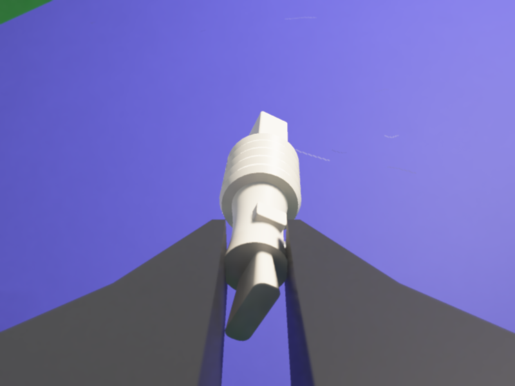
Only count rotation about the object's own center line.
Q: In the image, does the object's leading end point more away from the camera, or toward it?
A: Away
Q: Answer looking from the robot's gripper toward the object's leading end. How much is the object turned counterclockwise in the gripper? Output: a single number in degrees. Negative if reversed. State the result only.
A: -26
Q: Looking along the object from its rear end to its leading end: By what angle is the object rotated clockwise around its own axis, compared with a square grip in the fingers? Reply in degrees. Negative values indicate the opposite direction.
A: +26
